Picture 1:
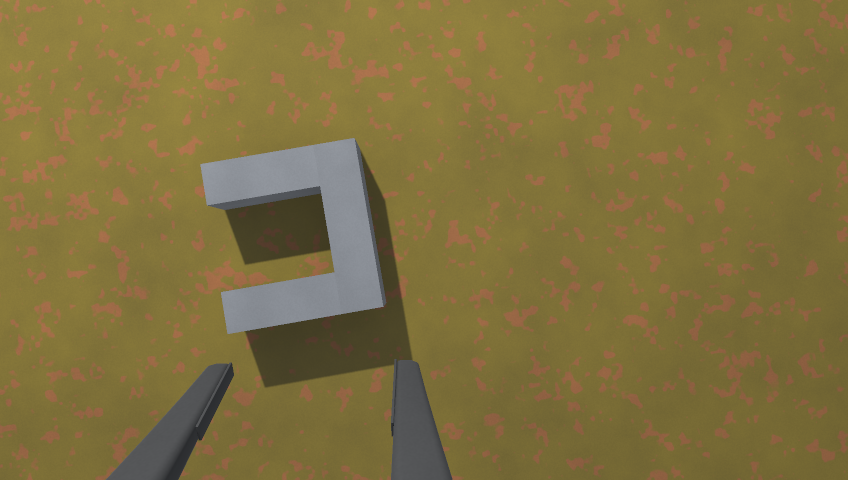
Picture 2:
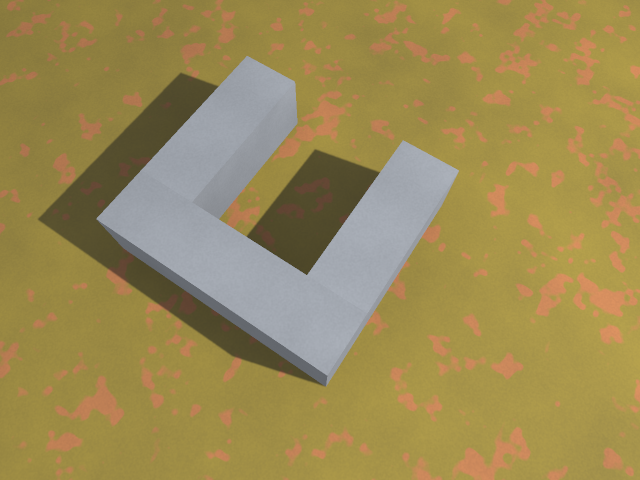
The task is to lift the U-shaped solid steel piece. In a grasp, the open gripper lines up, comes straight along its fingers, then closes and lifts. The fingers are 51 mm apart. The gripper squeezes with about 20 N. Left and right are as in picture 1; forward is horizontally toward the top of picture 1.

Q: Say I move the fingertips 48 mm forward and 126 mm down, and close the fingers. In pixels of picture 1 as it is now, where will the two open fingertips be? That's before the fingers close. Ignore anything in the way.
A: (313, 235) and (405, 234)

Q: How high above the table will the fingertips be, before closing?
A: 12 mm

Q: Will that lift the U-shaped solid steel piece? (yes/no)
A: yes

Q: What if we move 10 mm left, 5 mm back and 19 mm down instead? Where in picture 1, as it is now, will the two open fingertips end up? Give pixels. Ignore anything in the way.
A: (222, 372) and (367, 370)

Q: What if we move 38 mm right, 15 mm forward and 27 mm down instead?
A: (361, 312) and (500, 310)

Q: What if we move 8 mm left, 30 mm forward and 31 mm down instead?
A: (242, 272) and (378, 269)

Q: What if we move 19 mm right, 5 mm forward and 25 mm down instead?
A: (310, 339) and (450, 337)

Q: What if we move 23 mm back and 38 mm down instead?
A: (266, 409) and (399, 406)

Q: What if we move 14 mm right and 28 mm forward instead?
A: (277, 280) and (437, 277)

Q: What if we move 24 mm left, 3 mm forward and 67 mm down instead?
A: (230, 329) and (346, 327)
